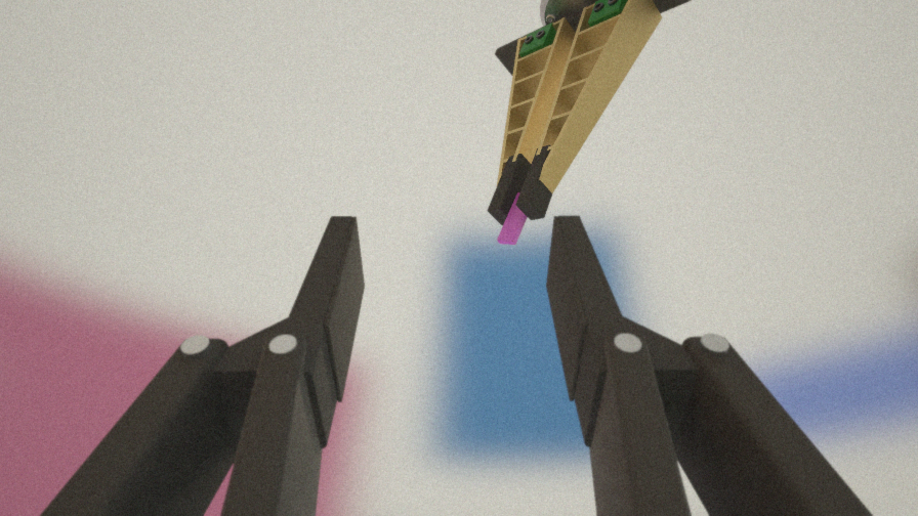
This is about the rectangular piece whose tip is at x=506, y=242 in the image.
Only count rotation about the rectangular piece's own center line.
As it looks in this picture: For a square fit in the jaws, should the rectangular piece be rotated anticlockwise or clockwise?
Anticlockwise
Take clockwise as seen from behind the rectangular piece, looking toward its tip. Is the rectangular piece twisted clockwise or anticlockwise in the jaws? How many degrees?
13° anticlockwise
